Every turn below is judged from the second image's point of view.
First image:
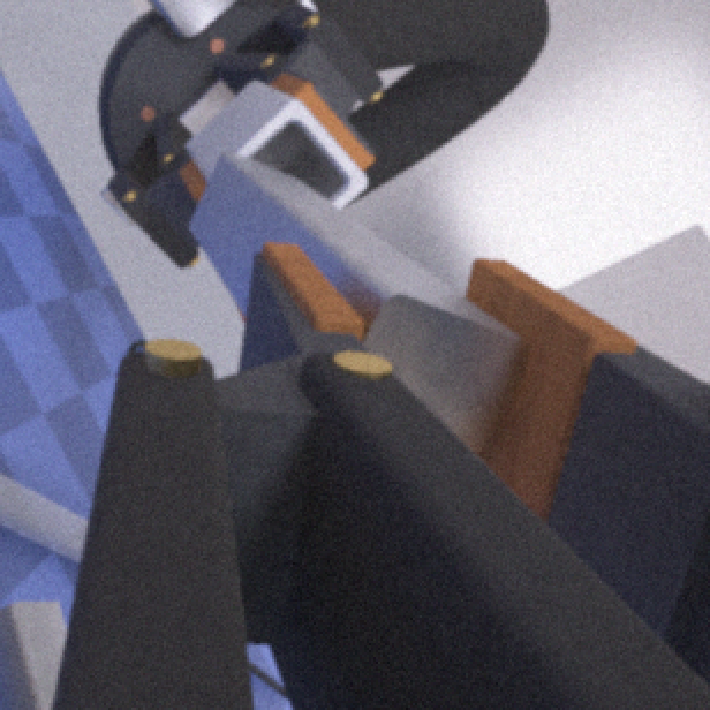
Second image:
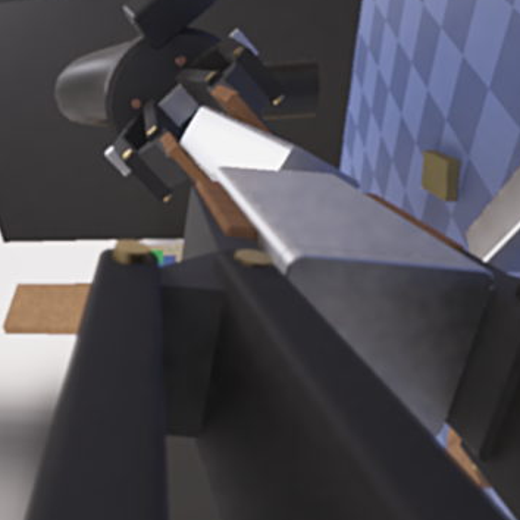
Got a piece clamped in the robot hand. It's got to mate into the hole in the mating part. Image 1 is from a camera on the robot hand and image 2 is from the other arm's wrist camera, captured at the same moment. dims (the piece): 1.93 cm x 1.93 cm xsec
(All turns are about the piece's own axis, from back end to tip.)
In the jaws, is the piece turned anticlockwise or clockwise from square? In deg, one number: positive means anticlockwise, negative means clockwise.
18
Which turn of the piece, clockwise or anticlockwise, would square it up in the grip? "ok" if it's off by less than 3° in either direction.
Clockwise
